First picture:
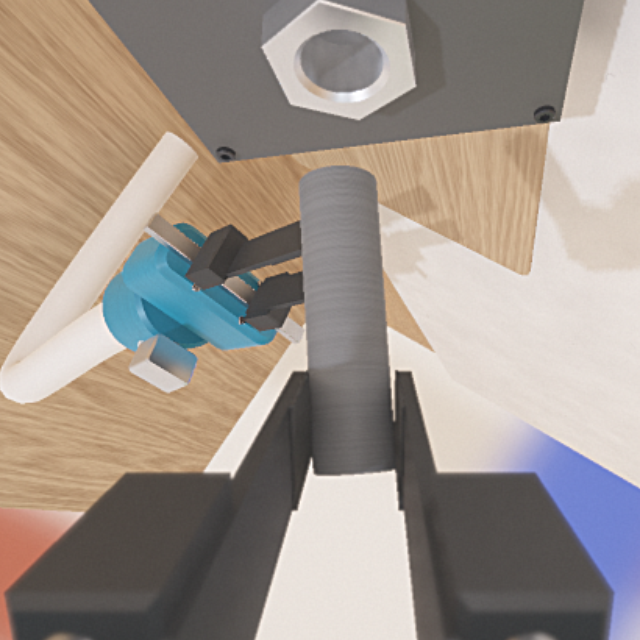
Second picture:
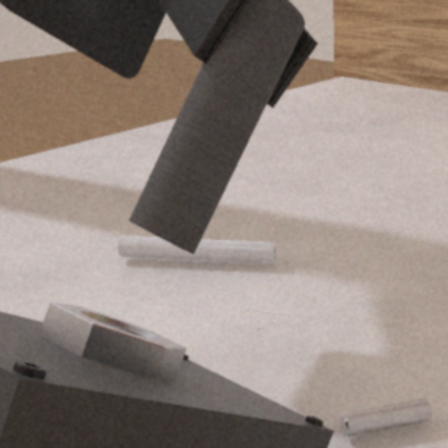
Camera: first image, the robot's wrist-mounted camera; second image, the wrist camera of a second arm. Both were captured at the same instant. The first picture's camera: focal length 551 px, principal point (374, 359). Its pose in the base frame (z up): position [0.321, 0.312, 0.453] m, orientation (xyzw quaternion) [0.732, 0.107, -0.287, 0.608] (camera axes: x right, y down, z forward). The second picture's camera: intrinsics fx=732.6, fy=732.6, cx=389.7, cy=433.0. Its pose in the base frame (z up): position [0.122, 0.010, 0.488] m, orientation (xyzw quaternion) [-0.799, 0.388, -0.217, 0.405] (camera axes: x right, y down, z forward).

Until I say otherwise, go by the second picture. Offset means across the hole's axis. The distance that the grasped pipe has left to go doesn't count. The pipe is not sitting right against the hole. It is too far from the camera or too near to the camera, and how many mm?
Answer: Too near to the camera, by 7 mm.
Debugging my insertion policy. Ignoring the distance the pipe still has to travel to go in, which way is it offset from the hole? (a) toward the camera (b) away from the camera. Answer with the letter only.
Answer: a
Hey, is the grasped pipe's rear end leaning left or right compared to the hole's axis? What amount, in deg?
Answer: Right, 6°
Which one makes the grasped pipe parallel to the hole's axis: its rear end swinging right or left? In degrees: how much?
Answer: Left, 6°
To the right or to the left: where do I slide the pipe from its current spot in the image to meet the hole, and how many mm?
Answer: To the left, 3 mm
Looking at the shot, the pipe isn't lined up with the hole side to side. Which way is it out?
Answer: Right
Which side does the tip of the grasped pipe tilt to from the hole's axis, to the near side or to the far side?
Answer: Far side
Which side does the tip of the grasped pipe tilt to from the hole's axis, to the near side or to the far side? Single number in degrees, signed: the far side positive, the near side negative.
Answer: 3
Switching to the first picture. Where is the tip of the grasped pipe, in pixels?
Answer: (337, 184)
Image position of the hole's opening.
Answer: (342, 69)
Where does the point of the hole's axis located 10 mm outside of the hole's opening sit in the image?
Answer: (341, 102)
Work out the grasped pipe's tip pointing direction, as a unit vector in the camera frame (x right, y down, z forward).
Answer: [-0.07, -0.99, 0.15]
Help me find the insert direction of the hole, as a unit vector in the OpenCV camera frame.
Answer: [0.00, -0.97, 0.24]
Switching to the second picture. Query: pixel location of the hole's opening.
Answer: (121, 325)
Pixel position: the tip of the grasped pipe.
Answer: (161, 237)
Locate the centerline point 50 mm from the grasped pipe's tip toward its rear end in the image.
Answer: (237, 79)
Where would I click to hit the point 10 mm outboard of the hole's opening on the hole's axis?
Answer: (132, 294)
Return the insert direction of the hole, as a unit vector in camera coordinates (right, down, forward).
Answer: [-0.37, 0.92, 0.11]
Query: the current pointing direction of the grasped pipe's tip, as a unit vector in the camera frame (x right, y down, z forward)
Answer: [-0.47, 0.87, 0.12]
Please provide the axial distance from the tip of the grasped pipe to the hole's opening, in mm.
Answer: 29 mm
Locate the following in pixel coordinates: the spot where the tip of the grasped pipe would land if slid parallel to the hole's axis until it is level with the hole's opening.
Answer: (129, 330)
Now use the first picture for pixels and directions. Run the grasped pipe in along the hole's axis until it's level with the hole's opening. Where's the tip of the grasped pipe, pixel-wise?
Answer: (339, 88)
